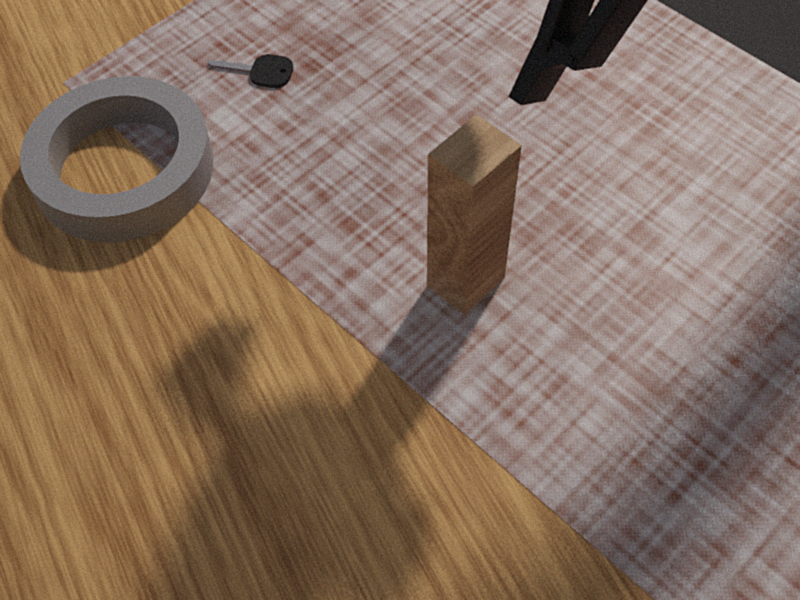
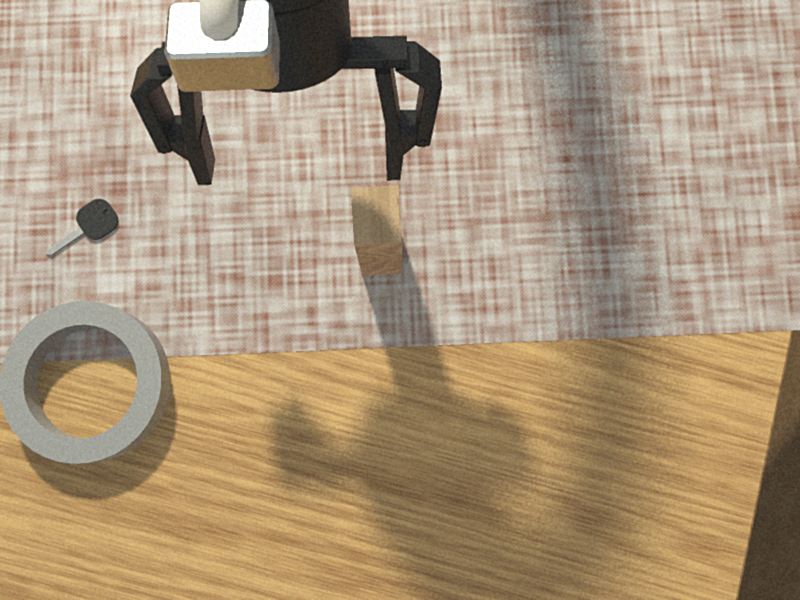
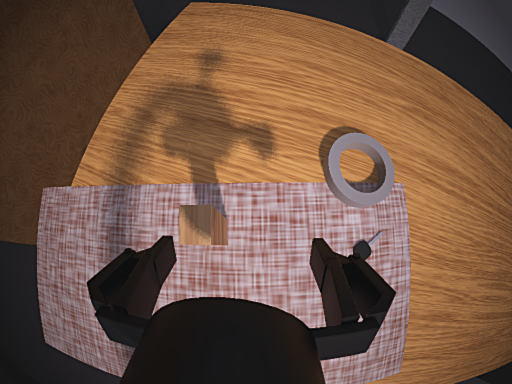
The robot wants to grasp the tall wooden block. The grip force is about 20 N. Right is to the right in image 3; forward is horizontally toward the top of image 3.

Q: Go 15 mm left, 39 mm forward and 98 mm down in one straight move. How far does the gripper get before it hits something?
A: About 25 mm
